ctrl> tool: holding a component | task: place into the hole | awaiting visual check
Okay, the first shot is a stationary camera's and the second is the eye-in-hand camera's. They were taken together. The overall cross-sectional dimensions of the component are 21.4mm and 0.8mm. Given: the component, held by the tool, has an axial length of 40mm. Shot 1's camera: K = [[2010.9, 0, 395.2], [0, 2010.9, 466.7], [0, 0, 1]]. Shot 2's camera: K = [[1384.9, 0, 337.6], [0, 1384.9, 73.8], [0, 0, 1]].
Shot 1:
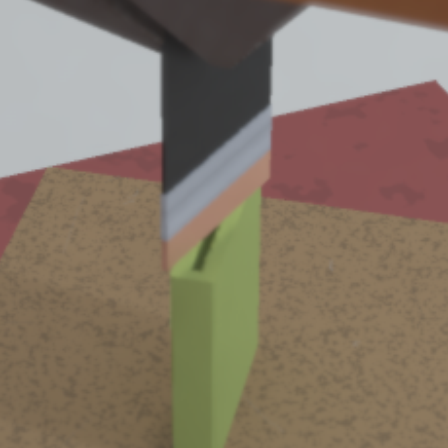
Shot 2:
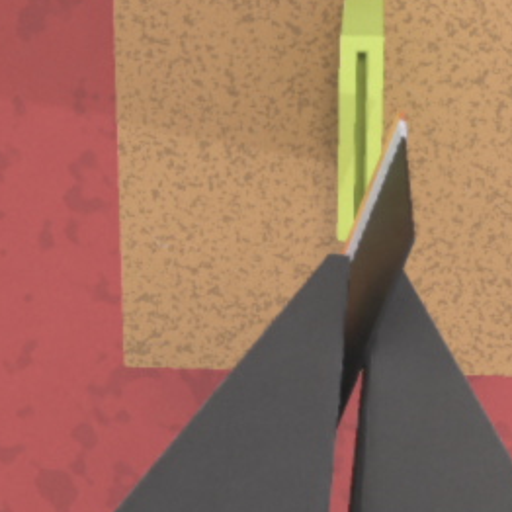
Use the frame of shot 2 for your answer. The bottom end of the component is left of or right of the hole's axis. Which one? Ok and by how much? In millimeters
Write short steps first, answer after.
Leading end at [369, 191], hole at [360, 140]
Gap along the axis ≈ 2.8 mm
Pushed straight in, it lands at [369, 183]
Its miss has a component of 10.4 px right
Scale that way ≈ 8.29 px/mm
Offset = 10.4 / 8.29 = 1.3 mm
Final answer: right, 1.3 mm
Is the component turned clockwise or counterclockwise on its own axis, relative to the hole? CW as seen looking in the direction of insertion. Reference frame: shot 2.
clockwise
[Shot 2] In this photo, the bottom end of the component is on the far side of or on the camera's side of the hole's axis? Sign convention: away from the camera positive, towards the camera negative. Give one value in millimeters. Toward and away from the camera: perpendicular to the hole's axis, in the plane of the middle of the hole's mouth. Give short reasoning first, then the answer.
Shot 2: leading end at [369, 191], hole at [360, 140]
Shot 1: leading end at [217, 222], hole at [217, 213]
Let g be the gap along the axis, d the offset away from shot 2's camera, and s the offset to the right in shot 2
s ≈ 1.3 mm
In shot 2 it looks 6.0 mm out along the axis: 0.3 g + 0.95 d - 0.01 s = 6.0
In shot 1 it looks -1.0 mm out along the axis: 0.81 g - 0.56 d - 0.13 s = -1.0
Solving: g = 2.7 mm, d = 5.5 mm
Final answer: +5.5
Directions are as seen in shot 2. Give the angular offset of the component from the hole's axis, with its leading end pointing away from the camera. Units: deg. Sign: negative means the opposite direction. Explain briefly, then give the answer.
Leading end at [369, 191]
30 mm back along its center line: [370, 294]
If it were straight, that would be at [367, 294]
The difference has a component of 0.4 px away from the camera
At about 9.43 px/mm, that's 0.4 / 9.43 = 0.0 mm
Its rear end leans asin(0.0 / 30) = 0° that way
Final answer: 0
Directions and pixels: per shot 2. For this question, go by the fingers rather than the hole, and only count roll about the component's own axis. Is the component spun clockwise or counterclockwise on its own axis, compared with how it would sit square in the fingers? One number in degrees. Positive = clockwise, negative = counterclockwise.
+13
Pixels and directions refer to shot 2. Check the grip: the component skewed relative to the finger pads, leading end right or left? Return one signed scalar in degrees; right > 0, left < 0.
-1
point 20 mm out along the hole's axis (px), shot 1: [217, 62]
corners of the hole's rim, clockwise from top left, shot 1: [232, 160], [242, 162], [201, 269], [190, 268]
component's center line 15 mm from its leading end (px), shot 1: [218, 108]
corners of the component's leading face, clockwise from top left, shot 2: [397, 111], [403, 113], [341, 269], [335, 267]
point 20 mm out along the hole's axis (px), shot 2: [357, 197]
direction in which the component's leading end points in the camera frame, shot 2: [0.02, -0.26, 0.97]
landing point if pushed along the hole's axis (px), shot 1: [217, 242]
